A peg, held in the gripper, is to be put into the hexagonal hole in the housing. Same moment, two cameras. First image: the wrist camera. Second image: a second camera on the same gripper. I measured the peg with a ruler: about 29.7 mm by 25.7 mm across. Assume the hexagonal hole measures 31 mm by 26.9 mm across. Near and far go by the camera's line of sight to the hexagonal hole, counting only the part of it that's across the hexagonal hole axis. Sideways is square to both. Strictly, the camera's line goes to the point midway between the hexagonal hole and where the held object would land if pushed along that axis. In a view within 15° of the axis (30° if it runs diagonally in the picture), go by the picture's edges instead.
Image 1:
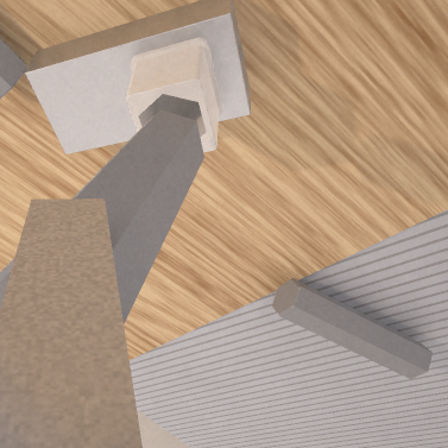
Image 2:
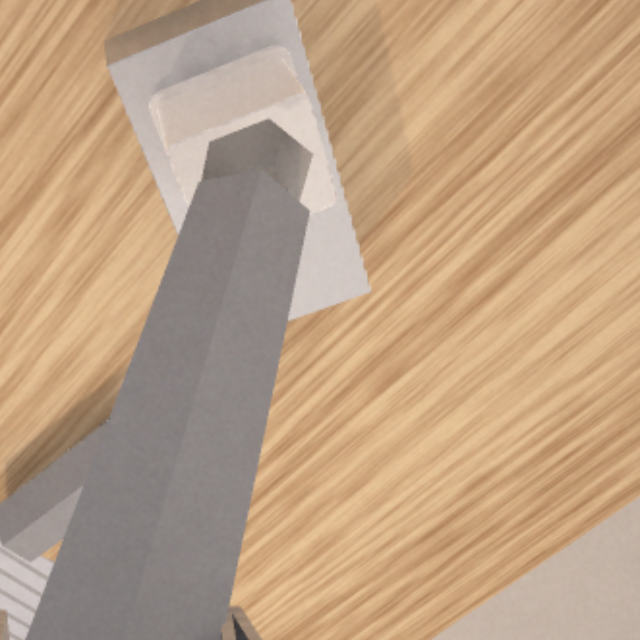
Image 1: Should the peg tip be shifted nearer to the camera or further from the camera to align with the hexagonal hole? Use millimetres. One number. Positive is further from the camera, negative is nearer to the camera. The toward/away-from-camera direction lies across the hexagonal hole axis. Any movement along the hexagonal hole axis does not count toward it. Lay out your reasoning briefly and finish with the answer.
Image 1: tip at (169,145), hexagonal hole at (172,124)
Image 2: tip at (248,219), hexagonal hole at (254,176)
Let g be the gap along the axis, d the offset away from image 1's camera, and s the offset to the right in image 1
s ≈ 0.2 mm
In image 1 it looks 8.3 mm out along the axis: 0.56 g + 0.83 d = 8.3
In image 2 it looks -5.2 mm across the axis (right is positive): 0.9 d + 0.44 s = -5.2
Solving: g = 23.5 mm, d = -5.9 mm
Answer: +5.9
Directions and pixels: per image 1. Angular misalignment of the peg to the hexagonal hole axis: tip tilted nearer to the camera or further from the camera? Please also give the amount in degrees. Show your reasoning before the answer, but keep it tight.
Tip at (169,145)
50 mm back along its center line: (139,187)
If it were straight, that would be at (157,232)
The difference has a component of 35.1 px nearer to the camera
At about 2.19 px/mm, that's 35.1 / 2.19 = 16.0 mm
Its back end leans asin(16.0 / 50) = 19° that way, so its tip points further from the camera
Answer: 19° further
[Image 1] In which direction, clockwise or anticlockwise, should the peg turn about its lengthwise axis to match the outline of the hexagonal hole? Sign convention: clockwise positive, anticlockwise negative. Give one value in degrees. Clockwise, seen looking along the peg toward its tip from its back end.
+1
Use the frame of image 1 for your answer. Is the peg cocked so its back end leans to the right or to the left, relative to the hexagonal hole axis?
left
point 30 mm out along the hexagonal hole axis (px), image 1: (166,166)
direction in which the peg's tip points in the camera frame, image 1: [0.31, -0.46, 0.83]
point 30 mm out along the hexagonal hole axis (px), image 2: (278,232)
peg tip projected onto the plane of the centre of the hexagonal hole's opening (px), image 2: (231,176)
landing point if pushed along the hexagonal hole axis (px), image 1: (174,112)
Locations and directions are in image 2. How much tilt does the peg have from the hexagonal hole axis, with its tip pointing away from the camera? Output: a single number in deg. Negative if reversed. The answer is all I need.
-1
